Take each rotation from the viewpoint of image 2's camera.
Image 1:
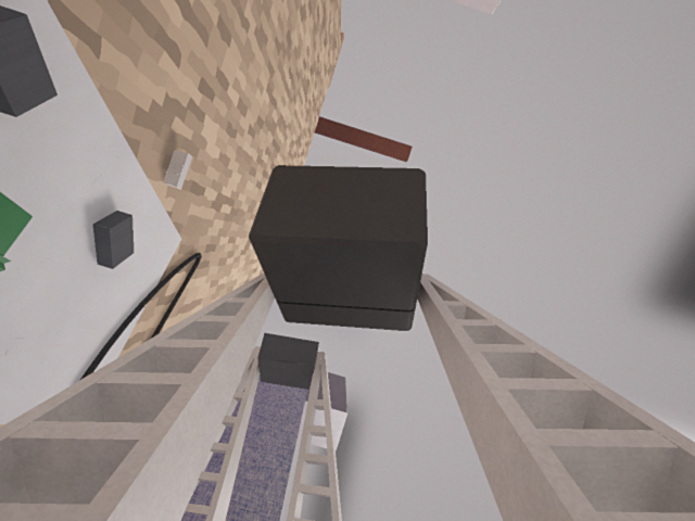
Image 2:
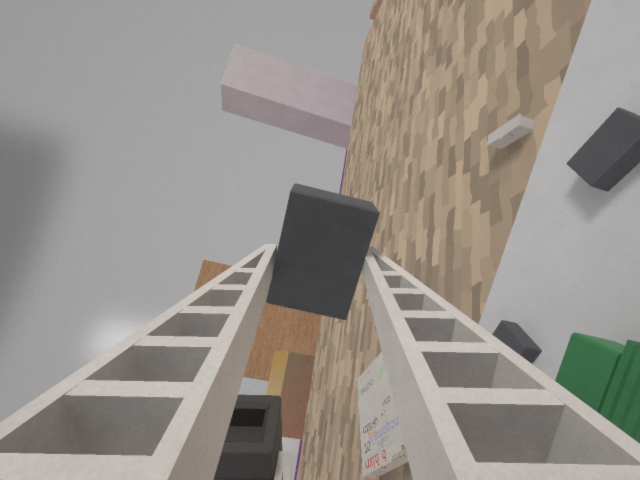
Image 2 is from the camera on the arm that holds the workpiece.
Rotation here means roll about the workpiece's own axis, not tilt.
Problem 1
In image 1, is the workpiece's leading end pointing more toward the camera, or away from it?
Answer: toward
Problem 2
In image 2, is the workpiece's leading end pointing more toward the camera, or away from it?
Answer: away
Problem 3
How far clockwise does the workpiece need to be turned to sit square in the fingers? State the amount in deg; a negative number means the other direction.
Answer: 0.0
